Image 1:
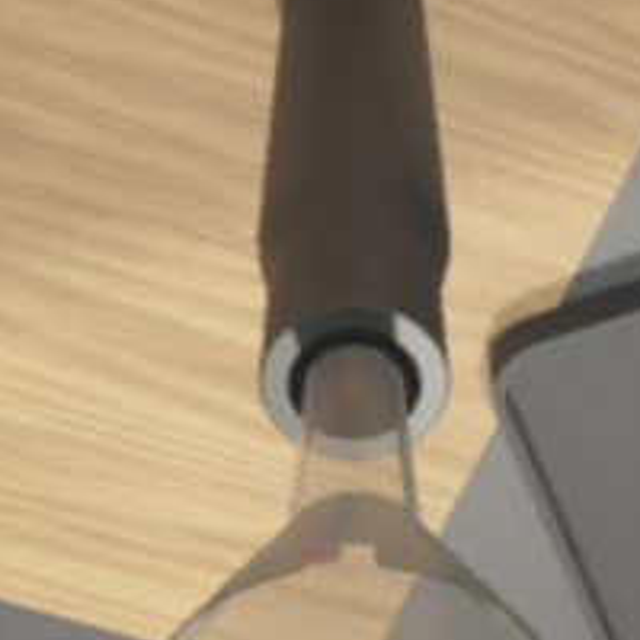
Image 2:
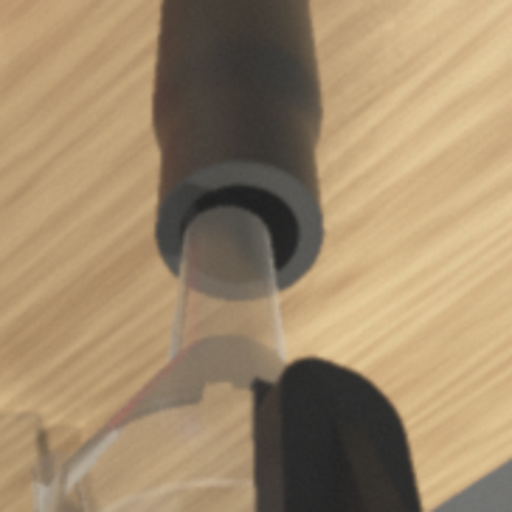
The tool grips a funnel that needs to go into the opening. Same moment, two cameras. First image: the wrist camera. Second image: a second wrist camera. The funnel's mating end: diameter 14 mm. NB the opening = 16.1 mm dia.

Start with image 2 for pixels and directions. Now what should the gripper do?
Move the funnel 2 mm to the right and 1 mm further from the camera. Then slide it straight in.
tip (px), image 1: (354, 386)
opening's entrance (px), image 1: (354, 385)
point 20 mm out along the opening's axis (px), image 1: (354, 499)
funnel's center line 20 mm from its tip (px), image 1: (354, 502)
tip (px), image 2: (226, 242)
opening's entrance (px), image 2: (239, 235)
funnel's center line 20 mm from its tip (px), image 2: (227, 344)
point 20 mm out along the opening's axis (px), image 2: (241, 334)
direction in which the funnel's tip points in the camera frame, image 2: [0.00, -0.43, 0.90]
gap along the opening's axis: 3 mm
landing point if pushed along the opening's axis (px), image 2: (226, 229)
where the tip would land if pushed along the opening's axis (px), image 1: (354, 371)
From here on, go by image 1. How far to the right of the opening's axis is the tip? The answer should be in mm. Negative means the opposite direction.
0
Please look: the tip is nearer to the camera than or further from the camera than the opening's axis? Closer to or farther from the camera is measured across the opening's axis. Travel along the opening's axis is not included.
nearer
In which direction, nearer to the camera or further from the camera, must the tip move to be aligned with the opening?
further
